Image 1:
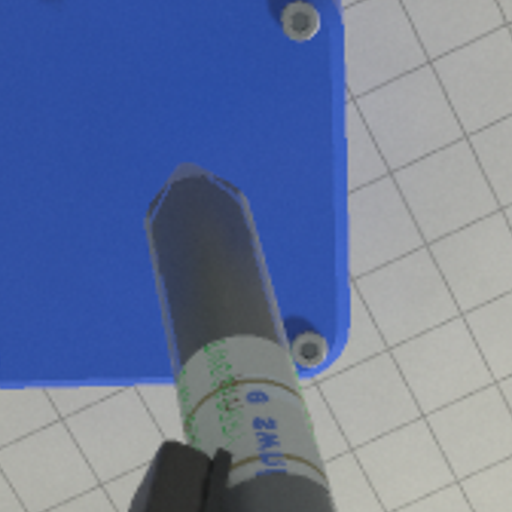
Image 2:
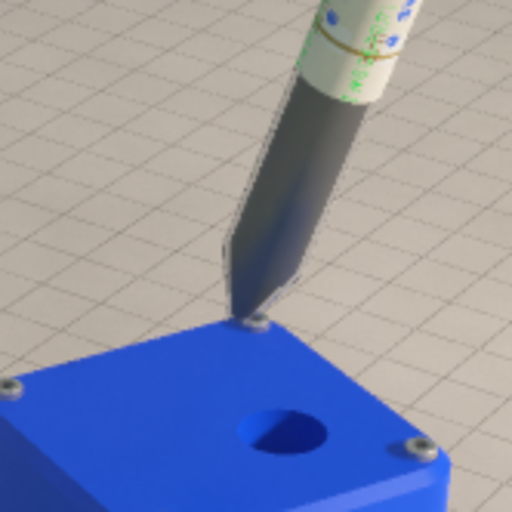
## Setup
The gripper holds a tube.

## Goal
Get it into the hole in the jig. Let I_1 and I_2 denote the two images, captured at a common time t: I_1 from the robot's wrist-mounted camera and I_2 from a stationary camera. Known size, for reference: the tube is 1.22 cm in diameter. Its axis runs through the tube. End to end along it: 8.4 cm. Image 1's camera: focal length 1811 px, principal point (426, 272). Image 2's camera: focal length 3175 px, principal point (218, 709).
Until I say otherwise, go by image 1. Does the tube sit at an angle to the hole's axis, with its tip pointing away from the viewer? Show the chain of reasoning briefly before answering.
Tip at (186, 172)
50 mm back along its center line: (248, 434)
If it were straight, that would be at (151, 319)
The difference has a component of 102.9 px away from the viewer
At about 9.79 px/mm, that's 102.9 / 9.79 = 10.5 mm
Its tail end leans asin(10.5 / 50) = 12° that way, so its tip points toward the viewer
=> No
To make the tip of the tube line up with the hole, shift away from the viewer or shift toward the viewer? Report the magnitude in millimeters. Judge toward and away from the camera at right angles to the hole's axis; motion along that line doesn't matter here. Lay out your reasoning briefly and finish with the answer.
Image 1: tip at (186, 172), hole at (198, 243)
Image 2: tip at (237, 318), hole at (282, 431)
Let g be the gap along the axis, d the offset away from image 1's camera, and s the offset to the right in image 1
s ≈ -3.2 mm
In image 1 it looks -8.0 mm out along the axis: 0.31 g + 0.95 d + 0.02 s = -8.0
In image 2 it looks 15.7 mm out along the axis: 0.87 g - 0.47 d + 0.18 s = 15.7
Solving: g = 12.1 mm, d = -12.3 mm
=> 12.3 mm away
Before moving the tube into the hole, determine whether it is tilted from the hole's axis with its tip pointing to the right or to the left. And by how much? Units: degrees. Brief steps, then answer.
Tip at (186, 172)
50 mm back along its center line: (248, 434)
If it were straight, that would be at (151, 319)
The difference has a component of 120.4 px to the right
At about 10.55 px/mm, that's 120.4 / 10.55 = 11.4 mm
Its tail end leans asin(11.4 / 50) = 13° that way, so its tip points to the left
=> 13° left
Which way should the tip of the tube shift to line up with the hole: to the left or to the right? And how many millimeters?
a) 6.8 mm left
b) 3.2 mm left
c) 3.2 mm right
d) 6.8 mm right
c
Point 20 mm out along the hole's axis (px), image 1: (187, 296)
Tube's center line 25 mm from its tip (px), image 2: (296, 178)
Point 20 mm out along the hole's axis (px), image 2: (290, 307)
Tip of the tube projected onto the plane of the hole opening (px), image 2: (233, 392)
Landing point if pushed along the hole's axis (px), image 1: (193, 146)
